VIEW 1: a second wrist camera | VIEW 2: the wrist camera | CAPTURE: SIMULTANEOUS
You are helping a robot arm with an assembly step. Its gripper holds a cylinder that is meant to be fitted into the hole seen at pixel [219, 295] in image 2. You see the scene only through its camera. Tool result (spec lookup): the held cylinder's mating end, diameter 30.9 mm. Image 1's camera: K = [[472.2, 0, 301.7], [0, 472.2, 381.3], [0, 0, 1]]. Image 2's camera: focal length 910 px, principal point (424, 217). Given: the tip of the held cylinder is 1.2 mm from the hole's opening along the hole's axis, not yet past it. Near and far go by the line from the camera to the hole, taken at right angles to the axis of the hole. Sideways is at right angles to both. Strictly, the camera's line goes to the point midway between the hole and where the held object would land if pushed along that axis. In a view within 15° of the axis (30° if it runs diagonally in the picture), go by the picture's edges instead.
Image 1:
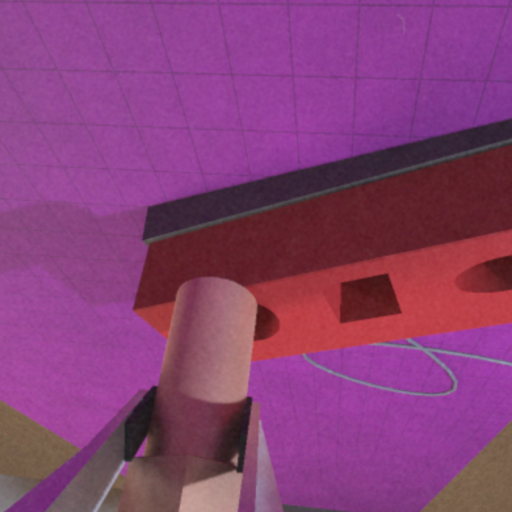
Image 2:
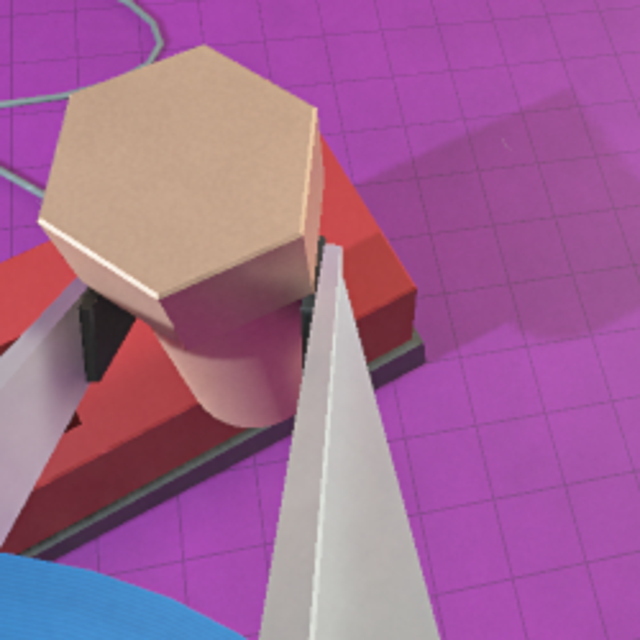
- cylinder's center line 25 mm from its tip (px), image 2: (243, 324)
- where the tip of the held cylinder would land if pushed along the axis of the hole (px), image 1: (218, 295)
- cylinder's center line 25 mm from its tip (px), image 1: (209, 353)
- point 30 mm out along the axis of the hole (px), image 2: (196, 241)
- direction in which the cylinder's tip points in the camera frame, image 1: [0.05, -0.90, 0.44]
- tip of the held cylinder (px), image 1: (218, 298)
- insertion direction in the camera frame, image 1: [0.05, -0.90, 0.44]
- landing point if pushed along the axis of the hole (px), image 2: (258, 363)
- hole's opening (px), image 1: (243, 322)
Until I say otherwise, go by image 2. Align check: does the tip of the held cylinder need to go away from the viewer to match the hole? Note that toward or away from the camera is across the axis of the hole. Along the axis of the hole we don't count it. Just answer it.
yes
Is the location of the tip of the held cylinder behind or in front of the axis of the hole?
in front
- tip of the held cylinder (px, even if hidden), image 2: (258, 362)
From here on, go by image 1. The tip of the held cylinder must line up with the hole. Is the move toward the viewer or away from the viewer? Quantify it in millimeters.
away, 16 mm
